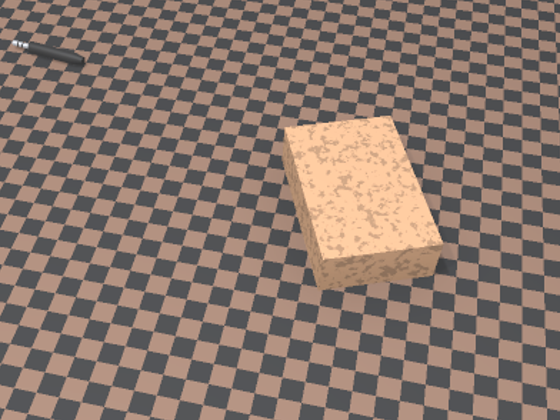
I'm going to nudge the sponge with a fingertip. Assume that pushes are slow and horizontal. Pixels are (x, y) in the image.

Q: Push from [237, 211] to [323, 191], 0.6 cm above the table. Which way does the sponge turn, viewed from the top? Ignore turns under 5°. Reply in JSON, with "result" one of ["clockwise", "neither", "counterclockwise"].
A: {"result": "clockwise"}
